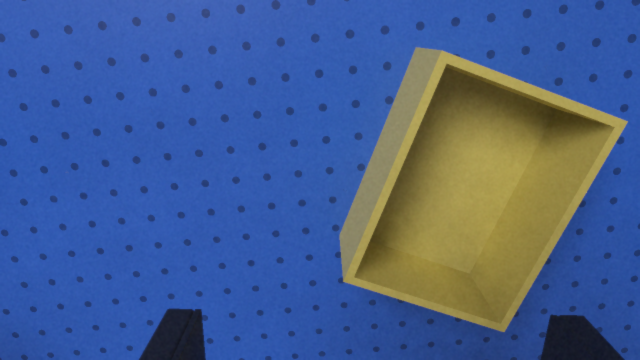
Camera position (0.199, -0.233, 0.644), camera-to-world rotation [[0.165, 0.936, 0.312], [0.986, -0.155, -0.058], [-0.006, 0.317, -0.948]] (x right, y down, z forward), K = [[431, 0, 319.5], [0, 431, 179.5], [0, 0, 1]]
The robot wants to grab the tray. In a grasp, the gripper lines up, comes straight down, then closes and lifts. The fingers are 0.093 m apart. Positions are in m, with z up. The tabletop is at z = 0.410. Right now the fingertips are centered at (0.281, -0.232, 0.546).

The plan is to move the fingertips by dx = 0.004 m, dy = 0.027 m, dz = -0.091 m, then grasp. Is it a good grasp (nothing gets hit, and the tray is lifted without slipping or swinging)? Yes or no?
Yes

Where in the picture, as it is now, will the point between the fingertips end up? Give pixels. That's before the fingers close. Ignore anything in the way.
(409, 213)

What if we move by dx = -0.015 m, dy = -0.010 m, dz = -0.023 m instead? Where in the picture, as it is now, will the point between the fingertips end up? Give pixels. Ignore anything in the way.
(326, 259)

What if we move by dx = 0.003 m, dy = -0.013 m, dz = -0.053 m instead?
(327, 263)
